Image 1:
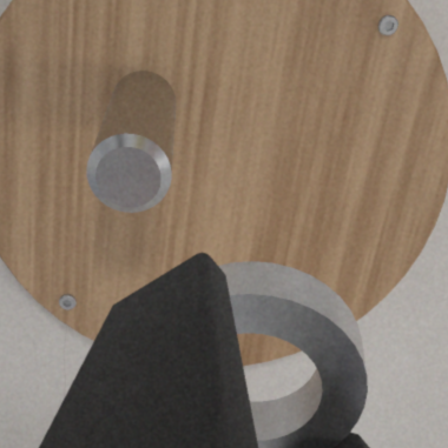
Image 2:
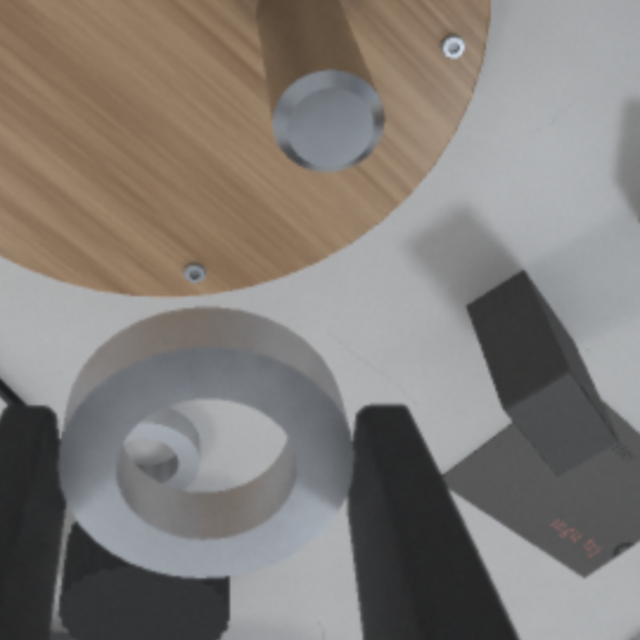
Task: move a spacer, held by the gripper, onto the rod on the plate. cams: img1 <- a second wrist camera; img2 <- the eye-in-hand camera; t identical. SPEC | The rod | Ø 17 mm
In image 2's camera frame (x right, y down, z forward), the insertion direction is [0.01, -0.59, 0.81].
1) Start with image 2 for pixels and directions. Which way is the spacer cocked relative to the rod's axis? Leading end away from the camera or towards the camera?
Away
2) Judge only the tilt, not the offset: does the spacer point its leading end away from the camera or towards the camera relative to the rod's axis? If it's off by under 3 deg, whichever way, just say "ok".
Away
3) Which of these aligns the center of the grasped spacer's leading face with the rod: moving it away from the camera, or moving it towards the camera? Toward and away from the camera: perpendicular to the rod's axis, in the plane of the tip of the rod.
Towards
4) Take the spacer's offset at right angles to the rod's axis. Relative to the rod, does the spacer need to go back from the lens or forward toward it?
Forward toward the lens, 10.3 mm.
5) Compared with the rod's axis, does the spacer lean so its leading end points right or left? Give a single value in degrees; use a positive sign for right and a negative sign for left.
-2
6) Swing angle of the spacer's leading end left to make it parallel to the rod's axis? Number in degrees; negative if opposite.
-2
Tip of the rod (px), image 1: (128, 177)
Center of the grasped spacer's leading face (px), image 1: (254, 352)
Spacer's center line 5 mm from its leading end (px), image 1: (252, 374)
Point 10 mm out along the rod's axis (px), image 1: (124, 197)
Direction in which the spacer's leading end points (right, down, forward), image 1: [0.06, -0.52, 0.85]
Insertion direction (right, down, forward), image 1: [-0.06, -0.47, 0.88]
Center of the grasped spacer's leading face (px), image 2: (204, 427)
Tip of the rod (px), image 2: (330, 128)
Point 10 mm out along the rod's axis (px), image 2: (339, 158)
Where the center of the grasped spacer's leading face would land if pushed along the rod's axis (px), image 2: (204, 203)
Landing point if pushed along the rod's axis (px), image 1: (235, 211)
